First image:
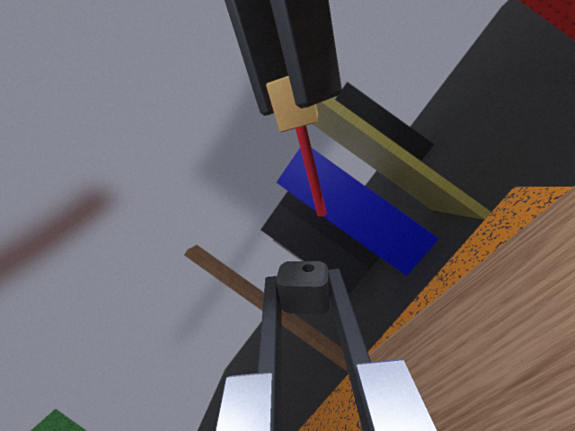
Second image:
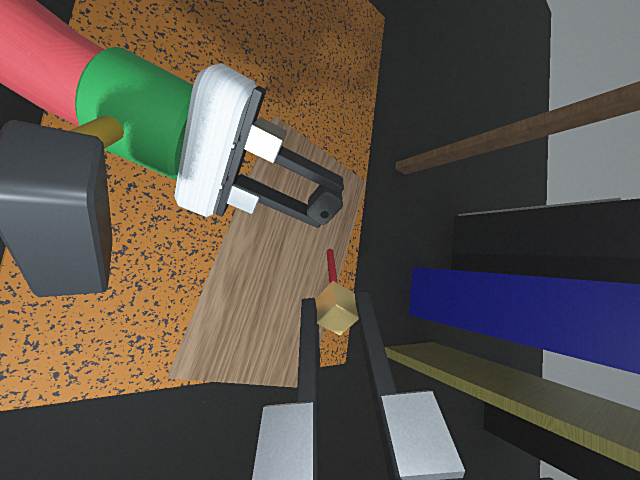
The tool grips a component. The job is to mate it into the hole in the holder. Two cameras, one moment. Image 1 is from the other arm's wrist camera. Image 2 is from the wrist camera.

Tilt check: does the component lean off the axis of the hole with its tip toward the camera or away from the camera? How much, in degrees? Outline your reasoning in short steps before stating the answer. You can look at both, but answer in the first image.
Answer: If it were straight, the component would be seen about 63° from end-on
It's seen about 60° from end-on
Its tail end leans 63 - 60 = 3° toward the camera, so its tip points away from the camera
So: 3° away
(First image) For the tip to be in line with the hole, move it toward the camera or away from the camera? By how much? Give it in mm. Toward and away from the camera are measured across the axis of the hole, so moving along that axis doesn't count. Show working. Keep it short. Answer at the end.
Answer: The first image: tip at (321,214), hole at (308,267)
The second image: tip at (329,251), hole at (324,215)
Let g be the gap along the axis, d the offset away from the first image's camera, and s the offset to the right in the first image
s ≈ 10.2 mm
In the first image it looks 28.8 mm out along the axis: 0.76 g + 0.65 d - 0.03 s = 28.8
In the second image it looks 4.1 mm across the axis (right is positive): 0.84 d - 0.54 s = 4.1
Solving: g = 28.5 mm, d = 11.4 mm
So: 11.4 mm toward
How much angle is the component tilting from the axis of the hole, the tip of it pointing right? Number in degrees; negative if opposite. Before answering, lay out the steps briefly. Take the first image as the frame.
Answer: Tip at (321,214)
50 mm back along its center line: (299,122)
If it were straight, that would be at (316,118)
The difference has a component of 17.0 px left
At about 2.17 px/mm, that's 17.0 / 2.17 = 7.8 mm
Its tail end leans asin(7.8 / 50) = 9° that way, so its tip points right
So: 9
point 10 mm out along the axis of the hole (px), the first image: (306,253)
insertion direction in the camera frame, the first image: [0.12, 0.88, 0.45]
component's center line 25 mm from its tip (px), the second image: (332,271)
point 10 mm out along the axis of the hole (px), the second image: (324,221)
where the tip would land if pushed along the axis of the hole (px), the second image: (329,229)
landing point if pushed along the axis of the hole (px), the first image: (324,254)
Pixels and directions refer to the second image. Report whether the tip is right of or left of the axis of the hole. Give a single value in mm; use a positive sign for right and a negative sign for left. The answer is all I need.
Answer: 3.9
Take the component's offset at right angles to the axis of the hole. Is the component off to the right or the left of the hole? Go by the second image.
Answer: It's off to the right.
